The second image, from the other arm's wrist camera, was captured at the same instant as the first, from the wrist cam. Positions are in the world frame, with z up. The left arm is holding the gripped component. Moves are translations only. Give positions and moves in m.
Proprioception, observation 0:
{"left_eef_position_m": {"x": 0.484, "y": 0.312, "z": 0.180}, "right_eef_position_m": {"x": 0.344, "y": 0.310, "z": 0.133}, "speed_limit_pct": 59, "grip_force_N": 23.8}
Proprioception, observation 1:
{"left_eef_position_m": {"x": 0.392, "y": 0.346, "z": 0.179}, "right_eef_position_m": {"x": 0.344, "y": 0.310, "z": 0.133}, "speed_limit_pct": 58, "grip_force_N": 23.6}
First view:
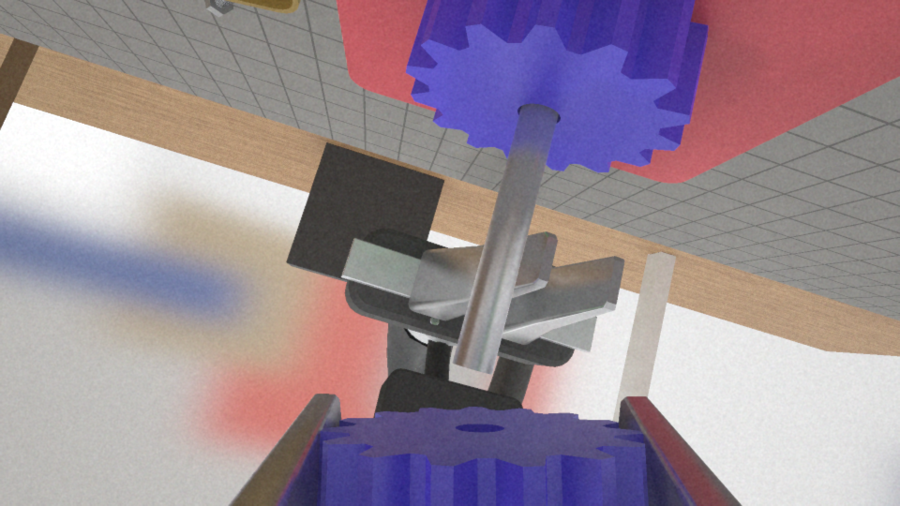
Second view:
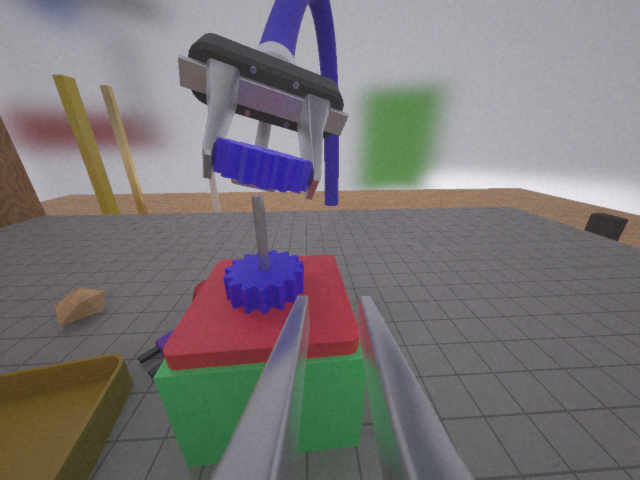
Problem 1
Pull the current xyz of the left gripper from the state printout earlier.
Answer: {"x": 0.392, "y": 0.346, "z": 0.179}
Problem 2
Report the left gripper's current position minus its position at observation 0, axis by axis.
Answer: {"x": -0.092, "y": 0.034, "z": -0.001}
